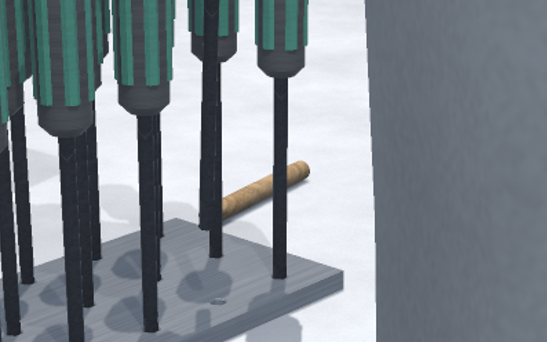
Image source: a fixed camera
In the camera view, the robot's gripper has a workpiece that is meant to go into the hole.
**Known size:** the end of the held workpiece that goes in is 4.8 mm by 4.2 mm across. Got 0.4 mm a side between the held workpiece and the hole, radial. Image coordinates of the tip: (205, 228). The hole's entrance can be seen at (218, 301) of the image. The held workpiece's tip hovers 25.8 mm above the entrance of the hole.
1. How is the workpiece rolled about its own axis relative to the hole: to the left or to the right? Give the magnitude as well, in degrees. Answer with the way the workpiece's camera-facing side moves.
Hard to tell from this view: probably between 25° left and 19° right. I'd look again from closer, or from another side.
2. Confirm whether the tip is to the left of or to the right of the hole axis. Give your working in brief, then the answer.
Tip at (205, 228), hole at (218, 301)
Gap along the axis ≈ 25.8 mm
Pushed straight in, it lands at (206, 301)
Its miss has a component of 11.2 px to the left
Scale that way ≈ 3.0 px/mm
Offset = 11.2 / 3.0 = 3.7 mm
Answer: Left
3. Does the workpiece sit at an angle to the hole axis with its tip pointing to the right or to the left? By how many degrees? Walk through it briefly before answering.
Tip at (205, 228)
50 mm back along its center line: (209, 77)
If it were straight, that would be at (203, 78)
The difference has a component of 5.9 px to the right
At about 3.19 px/mm, that's 5.9 / 3.19 = 1.8 mm
Its tail end leans asin(1.8 / 50) = 2° that way, so its tip points to the left
Answer: Left, 2°
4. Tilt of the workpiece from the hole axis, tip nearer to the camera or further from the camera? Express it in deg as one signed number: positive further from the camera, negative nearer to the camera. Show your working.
If it were straight, the workpiece would be seen about 70° from end-on
It's seen about 71° from end-on
Its tail end leans 71 - 70 = 1° further from the camera, so its tip points nearer to the camera
Answer: -1
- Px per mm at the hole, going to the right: 3.0
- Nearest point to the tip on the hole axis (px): (217, 228)
